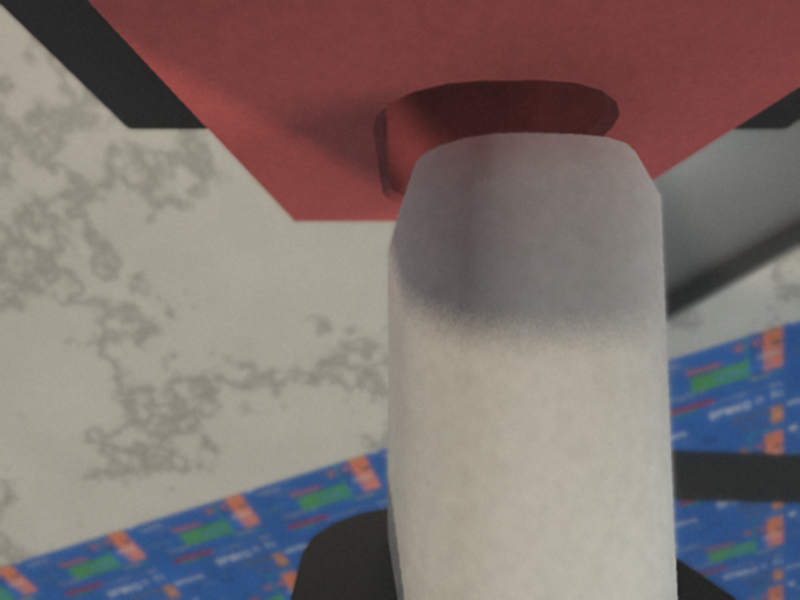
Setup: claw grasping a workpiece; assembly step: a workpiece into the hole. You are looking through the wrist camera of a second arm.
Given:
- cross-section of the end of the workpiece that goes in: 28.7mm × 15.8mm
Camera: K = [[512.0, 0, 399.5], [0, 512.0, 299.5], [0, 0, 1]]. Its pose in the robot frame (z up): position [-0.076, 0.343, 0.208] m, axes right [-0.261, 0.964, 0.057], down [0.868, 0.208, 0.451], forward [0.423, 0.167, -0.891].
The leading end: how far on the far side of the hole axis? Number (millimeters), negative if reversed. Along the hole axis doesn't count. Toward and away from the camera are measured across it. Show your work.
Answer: Leading end at (492, 197), hole at (476, 165)
Gap along the axis ≈ 4.2 mm
Pushed straight in, it lands at (491, 145)
Its miss has a component of 19.1 px to the near side
Scale that way ≈ 4.1 px/mm
Offset = 19.1 / 4.1 = 4.7 mm
=> -4.7

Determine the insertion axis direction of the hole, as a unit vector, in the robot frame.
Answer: [-0.83, -0.20, -0.52]

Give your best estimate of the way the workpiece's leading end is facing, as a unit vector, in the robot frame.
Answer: [-0.83, -0.20, -0.52]

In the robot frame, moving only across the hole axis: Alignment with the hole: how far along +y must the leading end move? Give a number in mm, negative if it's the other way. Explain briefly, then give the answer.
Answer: Move right ≈ -1.3 mm, along [-0.34, 0.92, 0.20]
Move to the far side ≈ 4.7 mm, along [0.44, 0.34, -0.83]
y: -1.3 × 0.92 + 4.7 × 0.34 = 0.4 mm
=> 0.4

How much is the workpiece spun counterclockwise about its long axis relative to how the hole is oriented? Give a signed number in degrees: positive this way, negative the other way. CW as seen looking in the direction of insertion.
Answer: -5

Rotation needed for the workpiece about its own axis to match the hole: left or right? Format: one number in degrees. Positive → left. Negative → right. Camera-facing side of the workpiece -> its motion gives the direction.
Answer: 5

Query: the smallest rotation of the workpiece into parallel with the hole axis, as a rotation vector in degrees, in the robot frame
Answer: [0, 0, 0]

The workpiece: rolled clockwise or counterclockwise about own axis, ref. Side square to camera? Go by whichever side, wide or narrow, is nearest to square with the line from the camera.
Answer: clockwise
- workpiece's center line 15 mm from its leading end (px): (495, 386)
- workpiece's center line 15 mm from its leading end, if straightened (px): (495, 386)
